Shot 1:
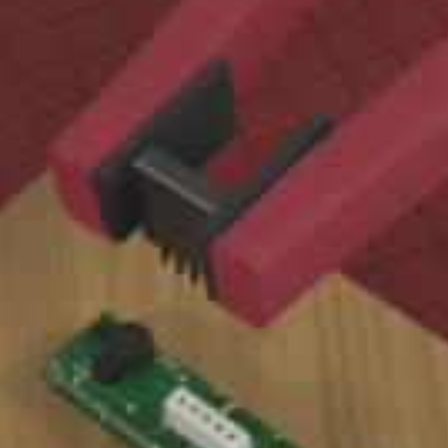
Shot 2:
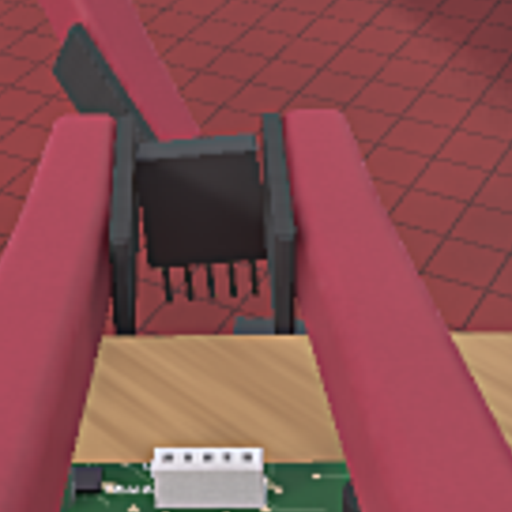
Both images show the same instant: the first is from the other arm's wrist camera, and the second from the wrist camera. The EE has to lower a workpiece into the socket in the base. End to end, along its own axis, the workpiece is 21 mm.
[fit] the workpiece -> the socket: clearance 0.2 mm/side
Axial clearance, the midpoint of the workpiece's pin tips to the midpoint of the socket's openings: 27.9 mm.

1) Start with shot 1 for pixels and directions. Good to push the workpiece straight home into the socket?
Not yet. Roll the workpiece 2.8 degrees clockwise, as seen from its tail end. Shift the workpiece 1.3 mm left and 3.9 mm to the near side. Then guide it straight in.
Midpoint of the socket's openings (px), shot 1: (206, 417)
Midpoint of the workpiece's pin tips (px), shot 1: (194, 282)
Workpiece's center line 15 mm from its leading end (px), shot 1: (187, 210)
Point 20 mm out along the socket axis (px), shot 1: (194, 340)
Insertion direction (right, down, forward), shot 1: [0.03, 0.49, 0.87]
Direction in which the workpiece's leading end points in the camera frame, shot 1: [0.00, 0.47, 0.88]
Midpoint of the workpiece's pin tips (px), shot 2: (212, 297)
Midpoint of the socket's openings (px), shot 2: (207, 456)
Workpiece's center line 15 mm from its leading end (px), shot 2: (200, 190)
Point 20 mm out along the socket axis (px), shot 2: (199, 332)
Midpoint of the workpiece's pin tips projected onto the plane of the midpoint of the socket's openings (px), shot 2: (223, 476)
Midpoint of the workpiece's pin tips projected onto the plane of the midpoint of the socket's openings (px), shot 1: (211, 394)

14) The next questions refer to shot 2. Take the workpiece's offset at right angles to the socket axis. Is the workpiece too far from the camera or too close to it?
Too close to the camera, by 3.7 mm.

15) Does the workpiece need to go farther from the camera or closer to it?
Farther from the camera, by 3.7 mm.
